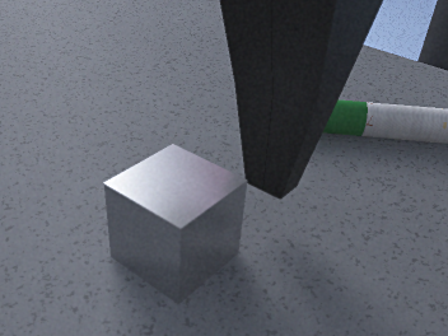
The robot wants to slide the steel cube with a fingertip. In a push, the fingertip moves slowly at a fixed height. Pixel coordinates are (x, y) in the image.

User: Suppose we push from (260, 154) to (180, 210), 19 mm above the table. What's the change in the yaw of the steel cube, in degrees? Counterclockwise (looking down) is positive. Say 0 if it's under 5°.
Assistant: 0
